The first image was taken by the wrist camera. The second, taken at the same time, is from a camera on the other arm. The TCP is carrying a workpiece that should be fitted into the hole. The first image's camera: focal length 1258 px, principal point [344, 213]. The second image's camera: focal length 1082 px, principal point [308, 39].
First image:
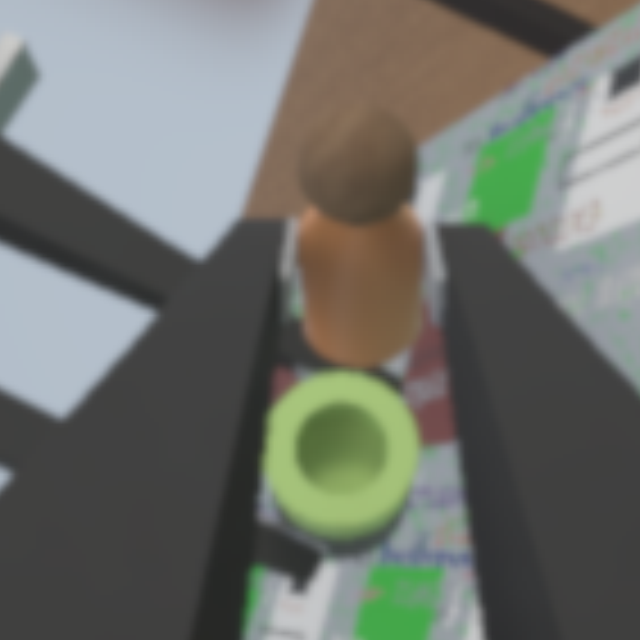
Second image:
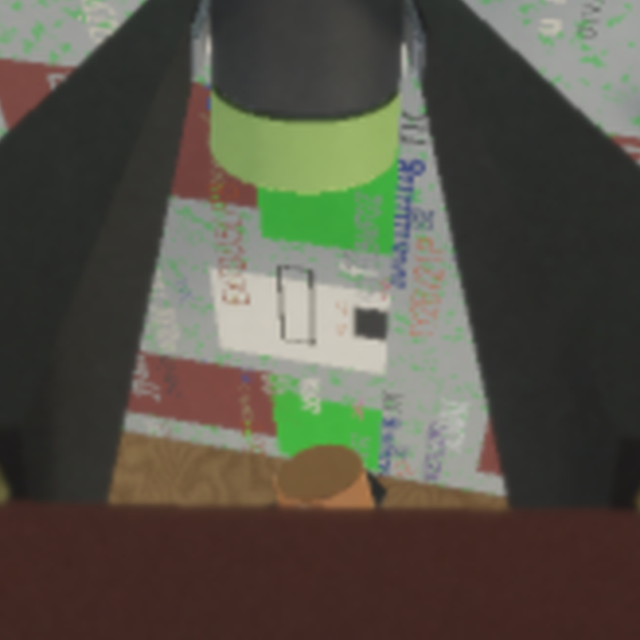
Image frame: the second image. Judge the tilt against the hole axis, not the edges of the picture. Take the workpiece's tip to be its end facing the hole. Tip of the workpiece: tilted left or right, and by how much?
Left by 14°

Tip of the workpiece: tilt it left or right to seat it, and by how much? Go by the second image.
Right by 14°

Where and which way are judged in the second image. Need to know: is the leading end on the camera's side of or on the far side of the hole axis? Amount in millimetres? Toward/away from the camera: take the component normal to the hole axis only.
far side, 1.4 mm

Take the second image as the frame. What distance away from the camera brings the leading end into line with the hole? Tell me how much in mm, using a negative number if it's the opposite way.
-1.4

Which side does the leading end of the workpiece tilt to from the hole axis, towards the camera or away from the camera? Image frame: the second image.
away

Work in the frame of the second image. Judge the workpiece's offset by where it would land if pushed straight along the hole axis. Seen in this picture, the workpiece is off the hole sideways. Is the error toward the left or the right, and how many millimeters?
Toward the right, 3.6 mm
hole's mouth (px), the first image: [341, 448]
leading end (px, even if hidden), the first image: [362, 319]
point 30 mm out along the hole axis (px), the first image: [341, 403]
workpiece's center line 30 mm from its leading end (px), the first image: [358, 166]
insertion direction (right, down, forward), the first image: [0.00, 0.40, 0.92]
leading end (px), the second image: [318, 470]
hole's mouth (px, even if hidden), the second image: [304, 148]
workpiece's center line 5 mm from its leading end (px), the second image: [324, 495]
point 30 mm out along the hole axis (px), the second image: [300, 316]
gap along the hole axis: 62.2 mm
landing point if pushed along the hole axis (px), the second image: [328, 144]
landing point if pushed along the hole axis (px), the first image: [356, 432]
